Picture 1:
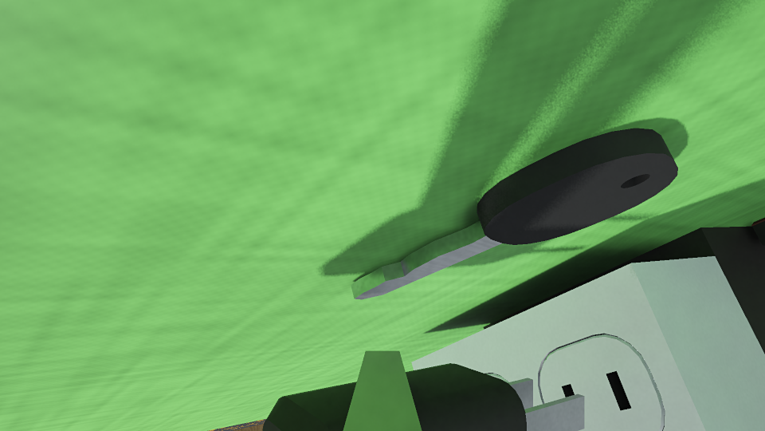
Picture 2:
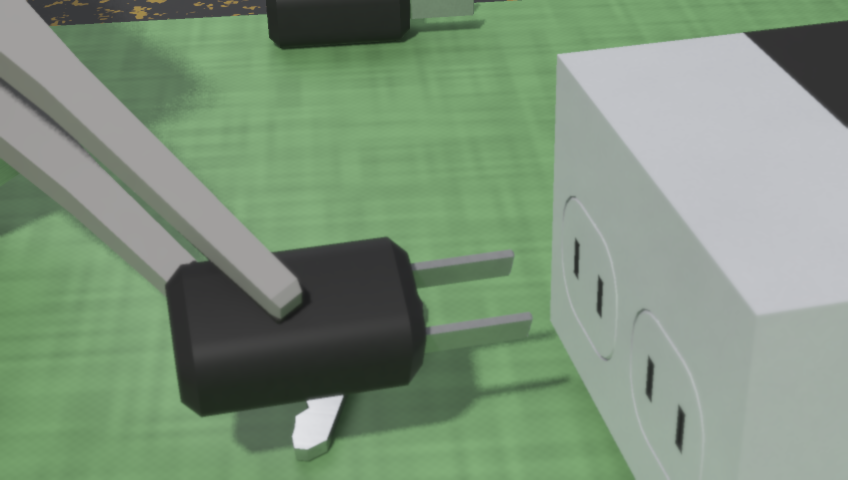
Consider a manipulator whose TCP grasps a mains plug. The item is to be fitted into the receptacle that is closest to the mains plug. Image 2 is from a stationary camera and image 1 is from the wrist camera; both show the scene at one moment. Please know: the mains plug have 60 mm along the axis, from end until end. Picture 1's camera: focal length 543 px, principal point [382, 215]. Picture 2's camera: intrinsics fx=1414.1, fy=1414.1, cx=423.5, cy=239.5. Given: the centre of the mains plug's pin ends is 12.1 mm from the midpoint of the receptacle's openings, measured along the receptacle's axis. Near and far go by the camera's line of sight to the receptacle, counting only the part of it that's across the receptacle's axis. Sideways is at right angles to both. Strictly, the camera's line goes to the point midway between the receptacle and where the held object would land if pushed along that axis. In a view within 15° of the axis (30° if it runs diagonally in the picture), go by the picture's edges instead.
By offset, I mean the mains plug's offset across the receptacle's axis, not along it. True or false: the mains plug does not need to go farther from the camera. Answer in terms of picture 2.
True
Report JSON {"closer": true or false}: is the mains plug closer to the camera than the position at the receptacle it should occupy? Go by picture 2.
{"closer": false}
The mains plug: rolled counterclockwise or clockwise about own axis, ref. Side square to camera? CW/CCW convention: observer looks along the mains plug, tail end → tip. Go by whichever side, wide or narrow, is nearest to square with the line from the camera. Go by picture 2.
Counterclockwise
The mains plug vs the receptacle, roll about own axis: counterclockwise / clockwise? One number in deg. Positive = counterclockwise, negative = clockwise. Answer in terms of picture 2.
-26
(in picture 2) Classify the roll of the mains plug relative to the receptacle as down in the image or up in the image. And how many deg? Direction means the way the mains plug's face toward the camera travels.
26 degrees down
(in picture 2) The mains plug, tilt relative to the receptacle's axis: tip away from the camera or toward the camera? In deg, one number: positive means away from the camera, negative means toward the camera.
0
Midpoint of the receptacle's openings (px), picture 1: [594, 396]
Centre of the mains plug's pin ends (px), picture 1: [555, 401]
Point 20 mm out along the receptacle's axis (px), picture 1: [531, 415]
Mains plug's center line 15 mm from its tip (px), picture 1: [503, 416]
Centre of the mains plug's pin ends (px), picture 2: [520, 293]
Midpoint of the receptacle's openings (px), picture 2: [588, 277]
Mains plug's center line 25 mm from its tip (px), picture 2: [378, 313]
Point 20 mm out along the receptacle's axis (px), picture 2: [476, 293]
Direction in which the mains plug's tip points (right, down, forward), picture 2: [0.98, -0.13, 0.17]
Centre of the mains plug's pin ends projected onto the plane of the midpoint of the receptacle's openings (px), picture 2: [587, 283]
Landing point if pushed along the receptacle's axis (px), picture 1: [592, 390]
